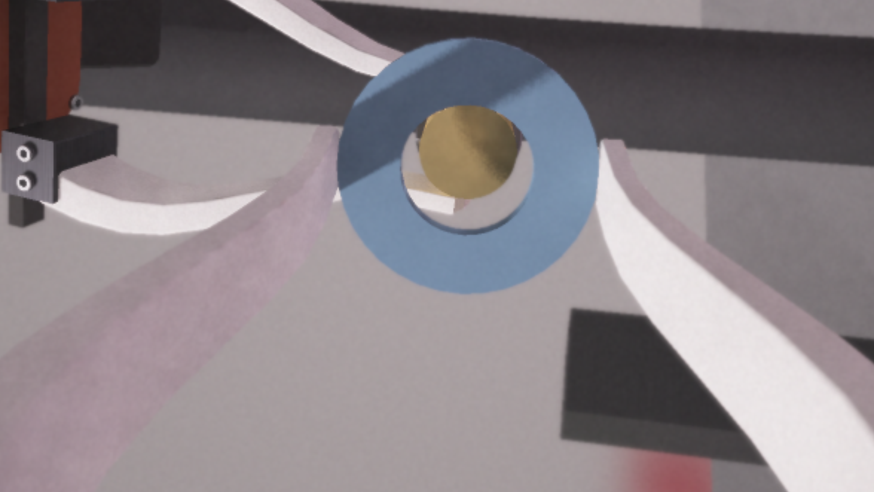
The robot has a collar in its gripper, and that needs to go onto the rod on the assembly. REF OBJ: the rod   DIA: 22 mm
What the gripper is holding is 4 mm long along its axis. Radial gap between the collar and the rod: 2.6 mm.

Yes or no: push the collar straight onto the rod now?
Yes. It's lined up and straight, so guide it straight on.
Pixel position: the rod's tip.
(467, 152)
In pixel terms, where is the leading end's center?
(467, 166)
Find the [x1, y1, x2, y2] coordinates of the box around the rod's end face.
[419, 103, 516, 198]
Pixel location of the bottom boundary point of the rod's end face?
(467, 199)
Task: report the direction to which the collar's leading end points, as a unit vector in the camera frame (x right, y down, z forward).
[0.05, -0.21, 0.98]
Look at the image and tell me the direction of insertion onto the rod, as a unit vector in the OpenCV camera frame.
[0.05, -0.21, 0.98]
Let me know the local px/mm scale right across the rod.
4.5
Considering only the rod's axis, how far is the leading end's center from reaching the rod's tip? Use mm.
Hard to tell from nearly end-on: about 6 to 25 mm. A side view would settle it.
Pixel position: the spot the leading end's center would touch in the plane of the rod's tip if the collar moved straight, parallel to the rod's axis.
(467, 152)
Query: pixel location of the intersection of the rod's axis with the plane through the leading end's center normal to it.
(467, 166)
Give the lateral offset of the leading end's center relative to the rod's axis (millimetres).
0.0
